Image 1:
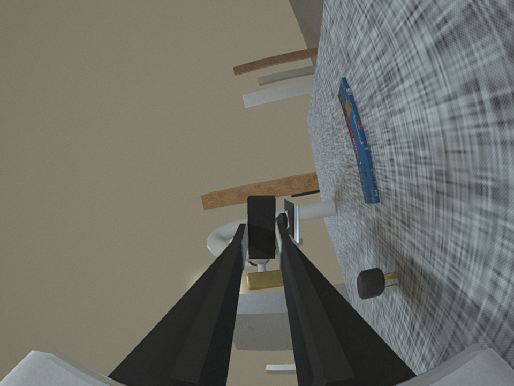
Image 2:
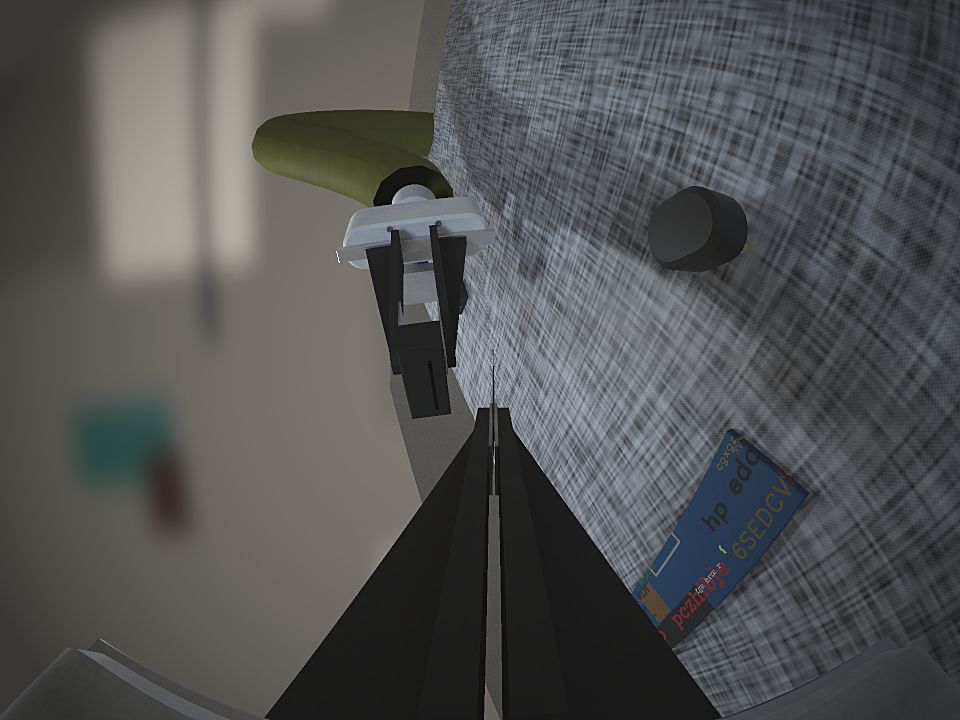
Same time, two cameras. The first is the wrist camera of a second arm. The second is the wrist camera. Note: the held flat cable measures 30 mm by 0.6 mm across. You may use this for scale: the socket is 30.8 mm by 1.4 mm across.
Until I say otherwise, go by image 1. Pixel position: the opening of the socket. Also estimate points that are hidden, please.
x=265, y=221
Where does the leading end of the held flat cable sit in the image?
x=298, y=225
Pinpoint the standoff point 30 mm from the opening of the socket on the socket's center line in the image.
x=265, y=212
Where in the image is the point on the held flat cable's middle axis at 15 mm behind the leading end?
x=292, y=220
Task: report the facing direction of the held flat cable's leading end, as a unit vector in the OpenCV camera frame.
[0.16, 0.12, -0.98]
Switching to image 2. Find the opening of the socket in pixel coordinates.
x=433, y=387
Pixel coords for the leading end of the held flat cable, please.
x=492, y=376
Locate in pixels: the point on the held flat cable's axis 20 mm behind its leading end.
x=493, y=411
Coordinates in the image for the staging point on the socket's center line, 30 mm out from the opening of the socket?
x=440, y=443
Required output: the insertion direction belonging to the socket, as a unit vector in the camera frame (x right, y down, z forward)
[-0.16, -0.66, 0.73]
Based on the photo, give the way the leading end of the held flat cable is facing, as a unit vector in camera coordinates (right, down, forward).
[0.02, -0.66, 0.75]
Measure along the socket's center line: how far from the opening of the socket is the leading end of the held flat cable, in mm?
2.1 mm
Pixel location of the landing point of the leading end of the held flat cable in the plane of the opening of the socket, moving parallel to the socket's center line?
x=491, y=372
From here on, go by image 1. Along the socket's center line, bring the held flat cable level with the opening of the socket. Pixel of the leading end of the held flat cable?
x=299, y=226
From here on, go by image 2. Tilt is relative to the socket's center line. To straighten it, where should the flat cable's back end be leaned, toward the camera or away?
It should be leaned away from the camera.
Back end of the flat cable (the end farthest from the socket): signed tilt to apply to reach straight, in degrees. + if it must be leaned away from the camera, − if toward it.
2°
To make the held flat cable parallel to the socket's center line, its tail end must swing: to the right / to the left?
right
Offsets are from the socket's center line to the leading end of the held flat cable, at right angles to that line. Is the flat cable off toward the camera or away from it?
toward
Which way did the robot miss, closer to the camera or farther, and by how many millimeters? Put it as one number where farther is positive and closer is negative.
-2.4 mm
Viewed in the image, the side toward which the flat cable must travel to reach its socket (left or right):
Left
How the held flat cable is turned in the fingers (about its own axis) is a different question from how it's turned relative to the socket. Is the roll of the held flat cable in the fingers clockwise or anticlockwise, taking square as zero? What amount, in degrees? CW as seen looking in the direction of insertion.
1° clockwise
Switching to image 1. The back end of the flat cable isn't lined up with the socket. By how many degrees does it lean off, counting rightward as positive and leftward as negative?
-10°
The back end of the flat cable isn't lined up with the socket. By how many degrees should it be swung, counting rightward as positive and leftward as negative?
+10°
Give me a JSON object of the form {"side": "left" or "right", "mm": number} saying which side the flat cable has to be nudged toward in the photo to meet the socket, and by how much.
{"side": "left", "mm": 22.9}
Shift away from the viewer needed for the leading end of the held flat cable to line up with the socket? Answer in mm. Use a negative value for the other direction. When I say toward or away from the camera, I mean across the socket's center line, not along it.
-12.2
